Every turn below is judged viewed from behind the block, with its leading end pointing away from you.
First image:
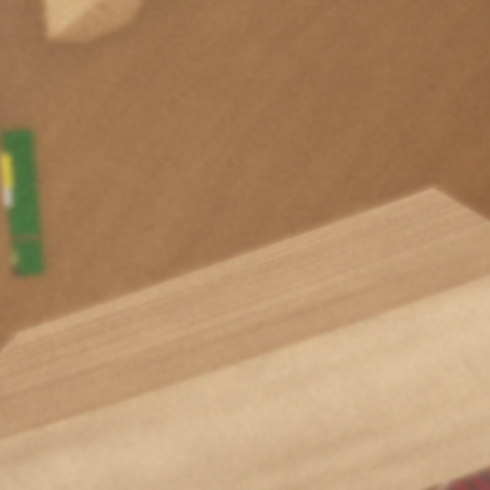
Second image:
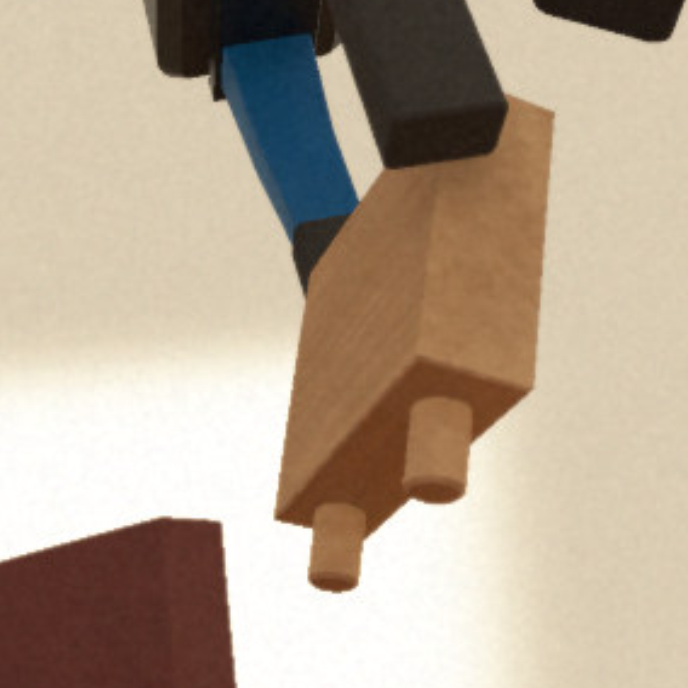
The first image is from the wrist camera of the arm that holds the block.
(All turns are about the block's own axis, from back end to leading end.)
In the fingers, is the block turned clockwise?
no
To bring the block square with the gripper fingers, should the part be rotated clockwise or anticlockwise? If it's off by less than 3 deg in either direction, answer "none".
clockwise
